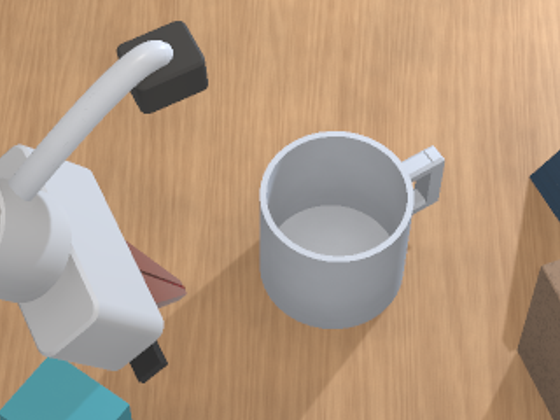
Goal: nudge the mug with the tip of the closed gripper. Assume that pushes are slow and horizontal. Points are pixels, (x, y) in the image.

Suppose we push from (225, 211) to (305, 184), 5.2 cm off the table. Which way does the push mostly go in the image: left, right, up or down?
right

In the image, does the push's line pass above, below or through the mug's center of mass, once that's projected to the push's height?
Above it

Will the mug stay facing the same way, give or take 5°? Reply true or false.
false
